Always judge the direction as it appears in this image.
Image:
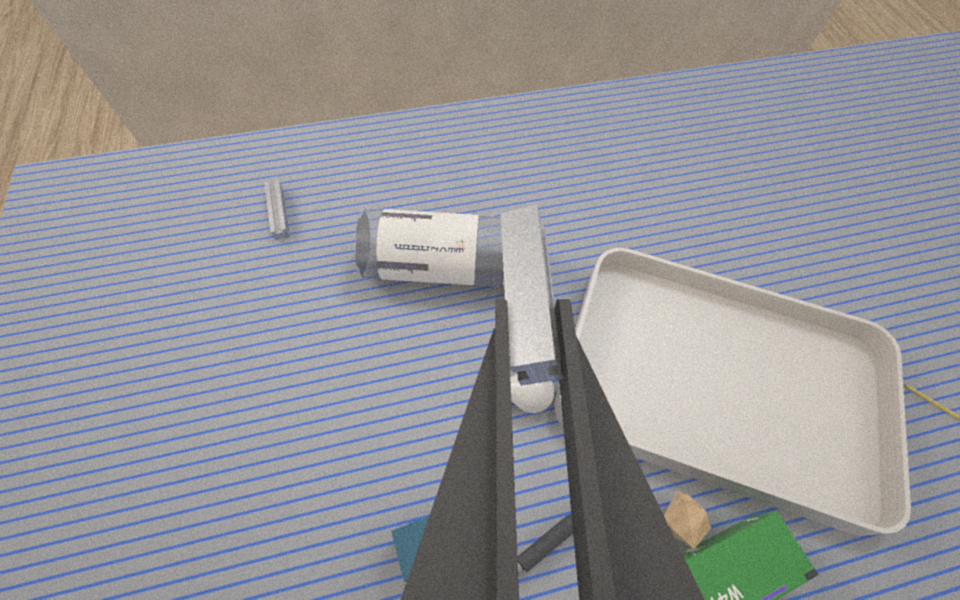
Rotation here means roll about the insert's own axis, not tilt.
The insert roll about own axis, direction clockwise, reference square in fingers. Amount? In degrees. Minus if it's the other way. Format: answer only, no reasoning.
-19

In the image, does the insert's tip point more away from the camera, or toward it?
Away
